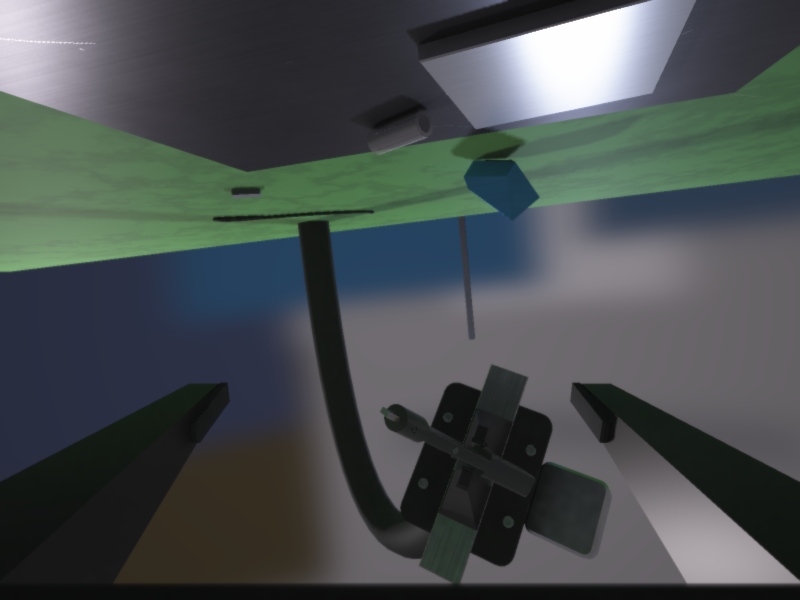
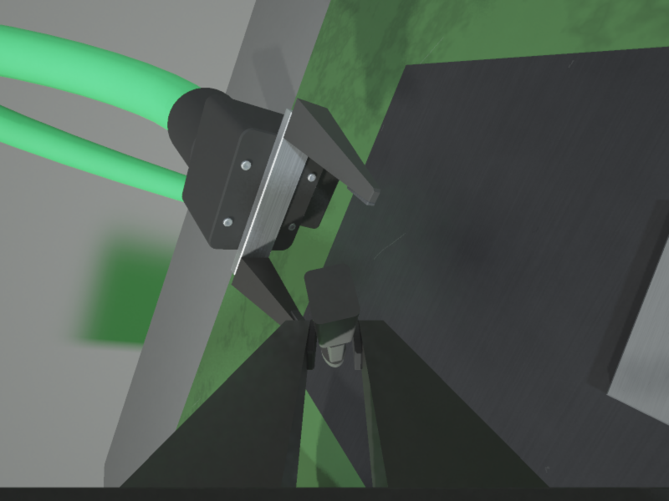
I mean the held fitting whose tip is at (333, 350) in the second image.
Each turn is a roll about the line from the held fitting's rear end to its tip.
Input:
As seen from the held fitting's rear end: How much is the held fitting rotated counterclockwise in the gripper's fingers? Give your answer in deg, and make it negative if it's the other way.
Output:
+13
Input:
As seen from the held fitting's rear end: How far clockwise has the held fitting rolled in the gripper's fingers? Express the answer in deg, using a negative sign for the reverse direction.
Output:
-13
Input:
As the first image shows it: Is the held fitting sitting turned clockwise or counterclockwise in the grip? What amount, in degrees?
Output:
13 degrees clockwise
